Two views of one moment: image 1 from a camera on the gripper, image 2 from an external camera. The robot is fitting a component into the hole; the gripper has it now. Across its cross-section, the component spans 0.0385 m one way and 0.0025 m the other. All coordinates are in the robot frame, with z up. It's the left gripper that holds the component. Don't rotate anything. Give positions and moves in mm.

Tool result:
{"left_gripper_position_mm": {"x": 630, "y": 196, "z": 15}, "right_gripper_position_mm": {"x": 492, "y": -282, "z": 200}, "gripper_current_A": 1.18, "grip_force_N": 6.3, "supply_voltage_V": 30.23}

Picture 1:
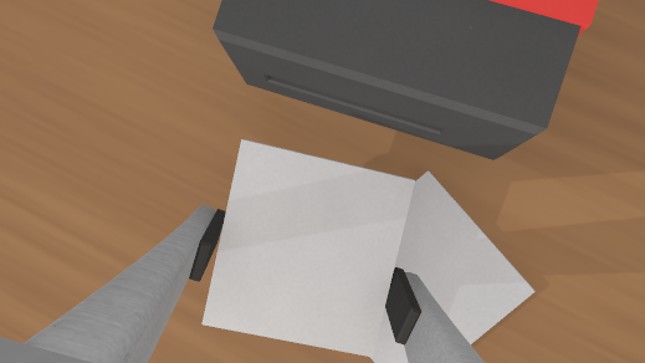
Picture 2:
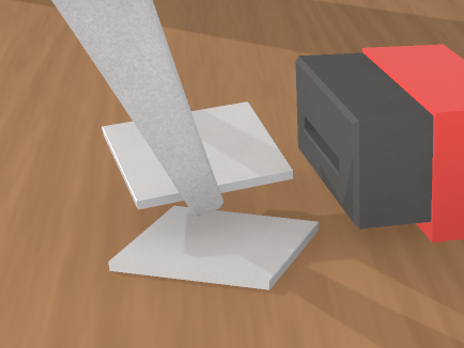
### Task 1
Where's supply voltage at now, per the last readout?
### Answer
30.23 V
